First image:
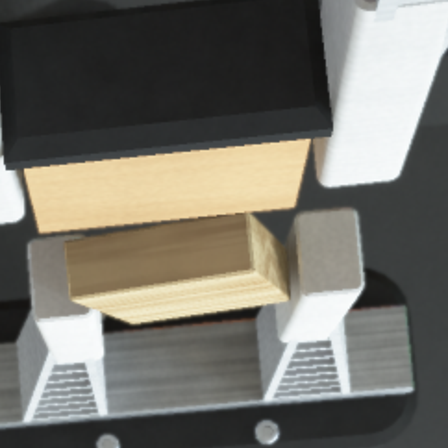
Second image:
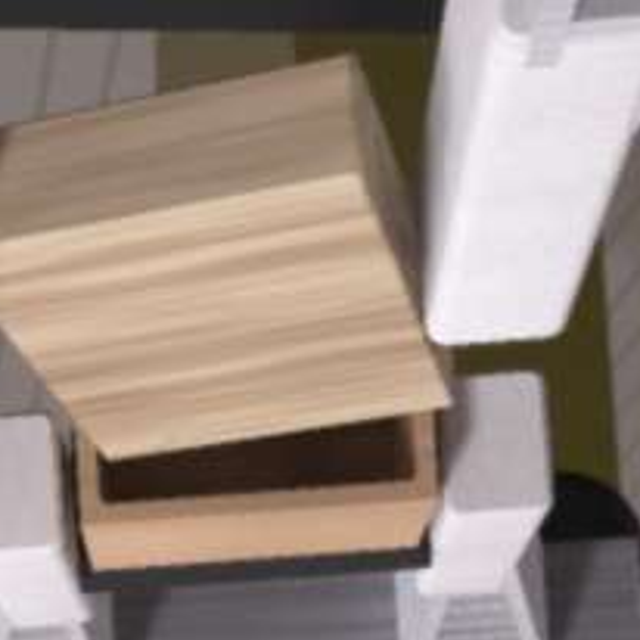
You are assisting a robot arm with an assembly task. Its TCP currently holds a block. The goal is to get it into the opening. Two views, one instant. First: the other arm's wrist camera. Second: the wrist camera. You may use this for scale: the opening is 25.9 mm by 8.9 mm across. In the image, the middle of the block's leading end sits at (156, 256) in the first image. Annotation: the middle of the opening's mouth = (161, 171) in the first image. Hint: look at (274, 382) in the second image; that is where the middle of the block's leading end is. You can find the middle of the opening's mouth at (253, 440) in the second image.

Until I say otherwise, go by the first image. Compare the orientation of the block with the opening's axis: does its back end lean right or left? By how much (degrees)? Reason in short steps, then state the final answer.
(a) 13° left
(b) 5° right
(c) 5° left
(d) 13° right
Leading end at (156, 256)
30 mm back along its center line: (202, 283)
If it were straight, that would be at (158, 322)
The difference has a component of 45.2 px right
At about 6.57 px/mm, that's 45.2 / 6.57 = 6.9 mm
Its back end leans asin(6.9 / 30) = 13° that way, so its leading end points left
Final answer: d
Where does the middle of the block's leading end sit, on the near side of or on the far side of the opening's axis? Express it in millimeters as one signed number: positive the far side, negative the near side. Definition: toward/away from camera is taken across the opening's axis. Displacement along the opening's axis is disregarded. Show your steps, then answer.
The first image: leading end at (156, 256), opening at (161, 171)
The second image: leading end at (274, 382), opening at (253, 440)
Let g be the gap along the axis, d the offset away from the first image's camera, and s the offset to the right in the first image
s ≈ -0.8 mm
In the first image it looks 11.0 mm out along the axis: 0.39 g - 0.92 d - 0.01 s = 11.0
In the second image it looks 4.2 mm out along the axis: 0.23 g + 0.95 d - 0.19 s = 4.2
Solving: g = 24.3 mm, d = -1.6 mm
Final answer: -1.6
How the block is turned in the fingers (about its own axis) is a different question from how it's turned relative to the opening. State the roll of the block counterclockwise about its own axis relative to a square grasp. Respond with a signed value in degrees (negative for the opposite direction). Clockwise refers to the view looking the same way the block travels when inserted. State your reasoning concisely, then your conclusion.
Across its leading end, its midline runs from (153, 228) to (159, 283)
Square in the fingers, that would run from (154, 228) to (158, 283)
So it's rolled about 1° clockwise
Final answer: -1
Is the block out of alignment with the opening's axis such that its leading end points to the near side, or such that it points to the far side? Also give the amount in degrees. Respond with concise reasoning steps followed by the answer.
Leading end at (156, 256)
30 mm back along its center line: (202, 283)
If it were straight, that would be at (158, 322)
The difference has a component of 34.4 px to the far side
At about 6.27 px/mm, that's 34.4 / 6.27 = 5.5 mm
Its back end leans asin(5.5 / 30) = 11° that way, so its leading end points to the near side
Final answer: 11° to the near side
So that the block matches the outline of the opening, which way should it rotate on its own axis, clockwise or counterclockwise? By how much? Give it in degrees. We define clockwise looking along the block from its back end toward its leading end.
0°
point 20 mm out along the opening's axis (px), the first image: (162, 232)
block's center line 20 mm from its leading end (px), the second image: (203, 258)
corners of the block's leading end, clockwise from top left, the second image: (109, 362), (442, 304), (449, 402), (112, 456)
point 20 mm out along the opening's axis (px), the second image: (258, 375)
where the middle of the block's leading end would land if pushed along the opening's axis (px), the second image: (266, 458)
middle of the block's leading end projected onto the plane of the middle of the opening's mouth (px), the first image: (154, 185)
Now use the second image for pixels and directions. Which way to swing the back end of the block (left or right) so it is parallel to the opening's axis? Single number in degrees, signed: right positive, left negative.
14
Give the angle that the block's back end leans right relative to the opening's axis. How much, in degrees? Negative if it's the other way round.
-14
